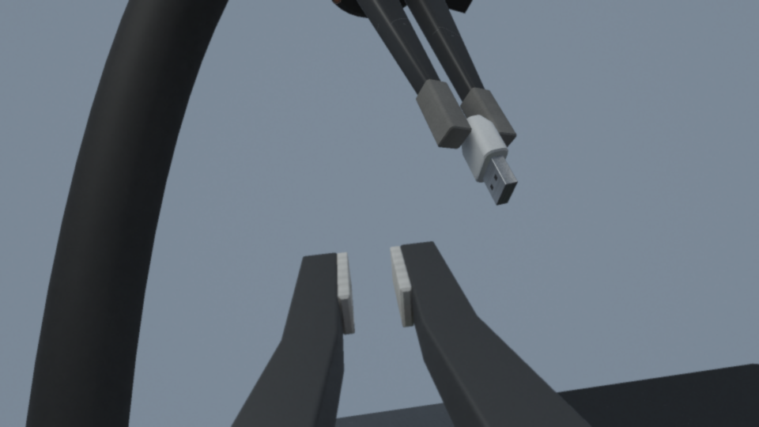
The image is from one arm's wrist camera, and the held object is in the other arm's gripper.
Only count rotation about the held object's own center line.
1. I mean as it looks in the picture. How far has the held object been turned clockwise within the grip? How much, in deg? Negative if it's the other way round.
-21
